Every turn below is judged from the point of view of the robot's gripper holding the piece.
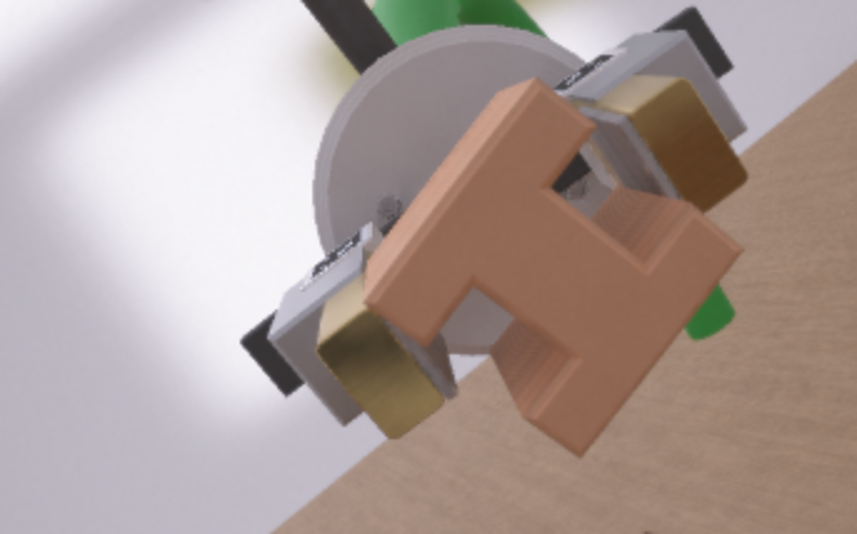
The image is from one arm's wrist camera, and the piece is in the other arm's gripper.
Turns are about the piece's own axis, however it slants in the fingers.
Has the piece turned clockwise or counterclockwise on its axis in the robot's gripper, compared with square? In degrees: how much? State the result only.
Clockwise, 16°

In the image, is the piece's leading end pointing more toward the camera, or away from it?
Toward
